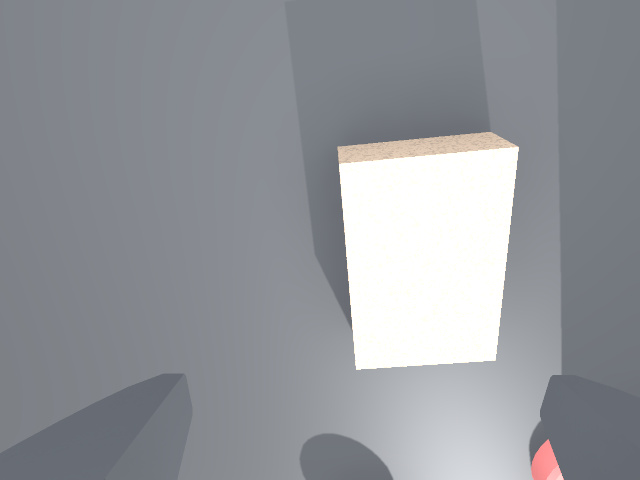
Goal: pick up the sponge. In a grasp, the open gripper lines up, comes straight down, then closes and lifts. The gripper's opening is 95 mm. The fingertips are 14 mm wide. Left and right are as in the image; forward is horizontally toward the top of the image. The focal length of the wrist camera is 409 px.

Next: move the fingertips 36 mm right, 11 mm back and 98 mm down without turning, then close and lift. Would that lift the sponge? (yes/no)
yes
